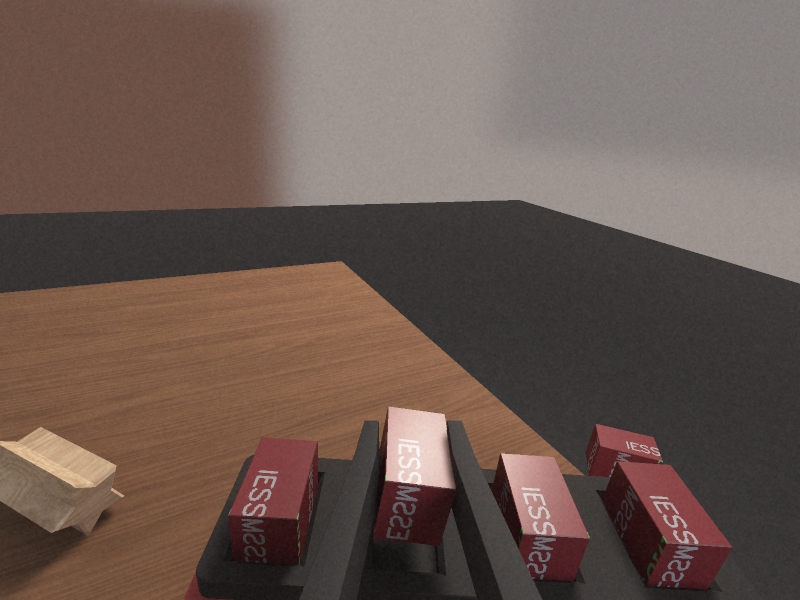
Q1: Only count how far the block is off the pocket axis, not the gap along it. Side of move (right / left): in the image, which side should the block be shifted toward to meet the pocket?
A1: Right
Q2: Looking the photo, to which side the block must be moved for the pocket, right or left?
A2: Right
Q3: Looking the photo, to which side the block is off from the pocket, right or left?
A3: Left
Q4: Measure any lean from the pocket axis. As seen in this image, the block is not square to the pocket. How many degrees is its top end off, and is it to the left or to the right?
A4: 5 degrees, to the right
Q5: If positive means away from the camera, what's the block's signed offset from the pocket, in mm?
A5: -0.9 mm
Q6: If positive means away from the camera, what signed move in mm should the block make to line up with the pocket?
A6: +0.9 mm
